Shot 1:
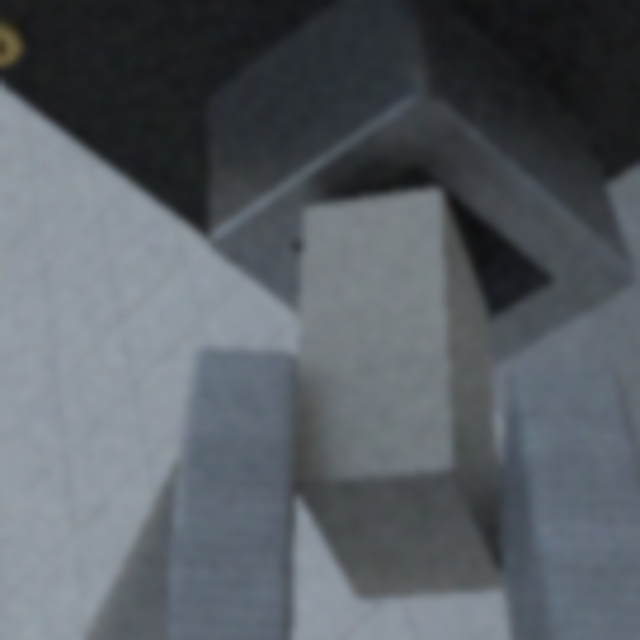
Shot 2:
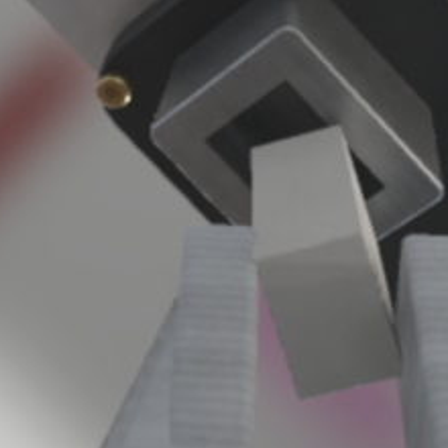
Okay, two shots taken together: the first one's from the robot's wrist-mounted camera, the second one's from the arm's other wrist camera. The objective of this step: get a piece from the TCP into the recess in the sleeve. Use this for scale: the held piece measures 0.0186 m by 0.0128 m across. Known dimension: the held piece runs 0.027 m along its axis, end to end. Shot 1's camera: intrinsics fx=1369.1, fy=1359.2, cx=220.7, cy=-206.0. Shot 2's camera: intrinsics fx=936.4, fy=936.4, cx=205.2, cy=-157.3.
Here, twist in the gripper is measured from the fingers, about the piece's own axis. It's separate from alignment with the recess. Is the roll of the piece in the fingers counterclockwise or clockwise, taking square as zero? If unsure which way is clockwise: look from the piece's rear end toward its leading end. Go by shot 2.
Counterclockwise

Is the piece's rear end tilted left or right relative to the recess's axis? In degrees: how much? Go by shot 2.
5° right

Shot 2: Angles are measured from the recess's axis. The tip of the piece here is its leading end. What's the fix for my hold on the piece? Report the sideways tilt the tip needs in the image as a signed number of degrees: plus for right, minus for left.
5°

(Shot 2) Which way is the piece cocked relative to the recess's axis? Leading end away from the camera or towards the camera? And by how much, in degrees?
6° away

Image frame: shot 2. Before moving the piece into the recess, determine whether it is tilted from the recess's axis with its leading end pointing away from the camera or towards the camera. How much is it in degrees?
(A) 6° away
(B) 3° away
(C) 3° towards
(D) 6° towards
A

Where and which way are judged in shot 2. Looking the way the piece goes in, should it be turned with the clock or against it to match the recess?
Against it

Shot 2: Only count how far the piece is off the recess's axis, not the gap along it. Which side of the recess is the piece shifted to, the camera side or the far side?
The far side, 3.2 mm.

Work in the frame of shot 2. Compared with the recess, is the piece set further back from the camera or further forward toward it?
Further back

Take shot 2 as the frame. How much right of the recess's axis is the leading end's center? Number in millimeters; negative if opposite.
3.2
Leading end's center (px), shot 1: (398, 258)
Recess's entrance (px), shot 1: (425, 263)
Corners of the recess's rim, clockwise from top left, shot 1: (290, 246), (416, 161), (557, 279), (432, 355)
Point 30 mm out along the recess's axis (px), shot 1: (475, 558)
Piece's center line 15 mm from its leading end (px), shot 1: (400, 404)
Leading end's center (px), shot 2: (314, 195)
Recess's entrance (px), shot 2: (294, 163)
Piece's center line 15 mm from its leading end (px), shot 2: (322, 258)
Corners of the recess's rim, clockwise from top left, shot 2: (203, 140), (285, 79), (386, 187), (302, 244)
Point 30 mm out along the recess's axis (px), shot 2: (280, 318)
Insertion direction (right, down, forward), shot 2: [0.14, -0.26, 0.96]
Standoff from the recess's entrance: 2.4 mm
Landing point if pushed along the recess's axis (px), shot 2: (314, 185)
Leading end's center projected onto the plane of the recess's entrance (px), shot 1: (395, 239)
